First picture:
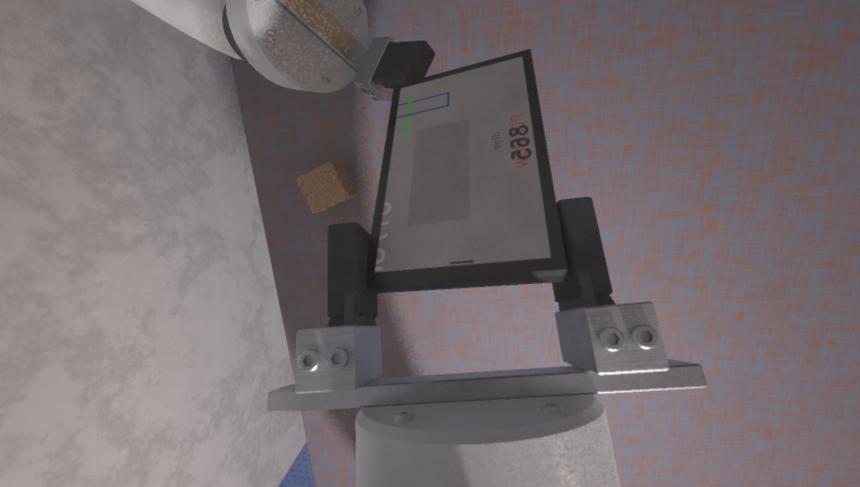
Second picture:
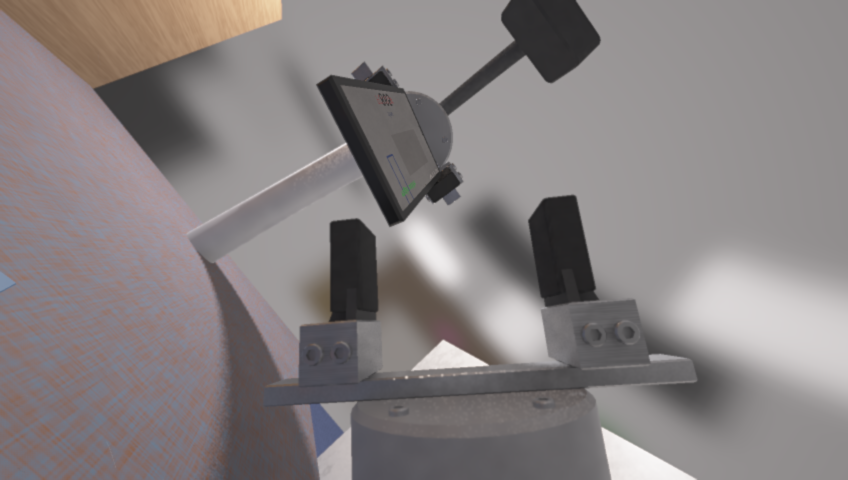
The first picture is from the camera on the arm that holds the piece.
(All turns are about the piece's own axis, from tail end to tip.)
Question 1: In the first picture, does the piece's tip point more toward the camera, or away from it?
Away
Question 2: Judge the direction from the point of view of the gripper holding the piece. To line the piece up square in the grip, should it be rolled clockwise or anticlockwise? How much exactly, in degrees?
11 degrees clockwise
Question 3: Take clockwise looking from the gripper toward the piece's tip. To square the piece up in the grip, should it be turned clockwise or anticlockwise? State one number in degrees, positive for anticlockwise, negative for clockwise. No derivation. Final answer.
-11
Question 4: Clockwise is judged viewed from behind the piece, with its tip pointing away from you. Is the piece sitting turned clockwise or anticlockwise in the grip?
Anticlockwise
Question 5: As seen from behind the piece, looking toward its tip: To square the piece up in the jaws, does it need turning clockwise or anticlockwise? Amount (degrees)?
11 degrees clockwise
